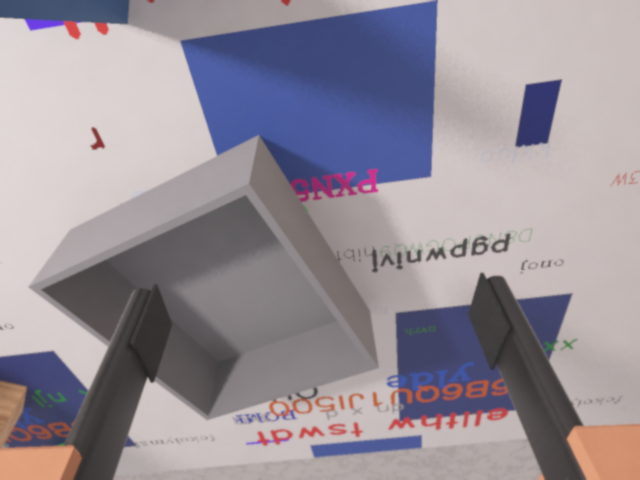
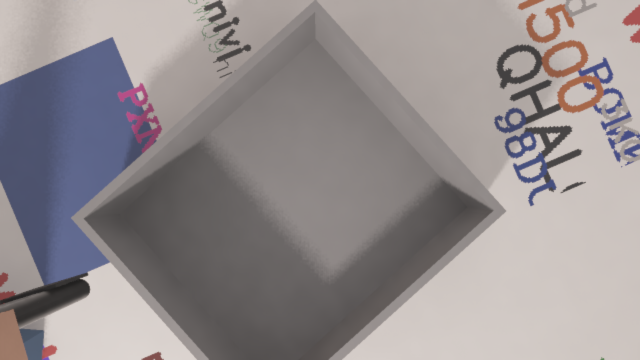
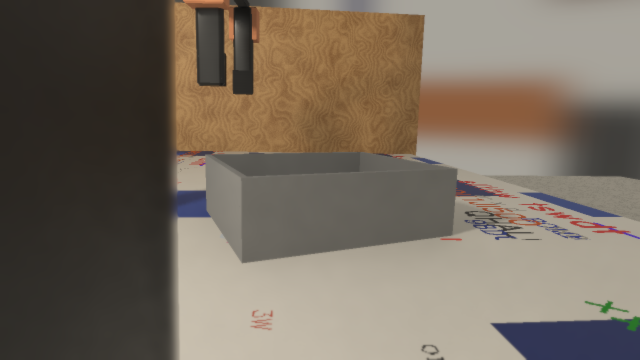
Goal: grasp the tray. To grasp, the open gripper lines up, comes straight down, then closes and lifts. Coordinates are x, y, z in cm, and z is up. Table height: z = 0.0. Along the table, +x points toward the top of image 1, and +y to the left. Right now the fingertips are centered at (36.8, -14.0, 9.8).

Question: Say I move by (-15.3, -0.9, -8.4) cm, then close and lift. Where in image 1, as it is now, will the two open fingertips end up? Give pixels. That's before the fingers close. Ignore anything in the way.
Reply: (258, 363) and (400, 358)

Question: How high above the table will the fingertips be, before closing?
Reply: 1.4 cm

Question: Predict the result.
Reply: A finger hits the tray on the way in.

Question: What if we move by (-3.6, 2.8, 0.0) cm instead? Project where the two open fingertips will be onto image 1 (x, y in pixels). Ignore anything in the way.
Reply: (114, 371) and (380, 361)

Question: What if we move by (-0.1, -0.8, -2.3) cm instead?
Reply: (203, 262) and (474, 252)

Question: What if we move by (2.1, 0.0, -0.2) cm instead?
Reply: (151, 251) and (487, 239)

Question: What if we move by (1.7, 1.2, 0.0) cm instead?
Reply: (113, 267) and (447, 255)
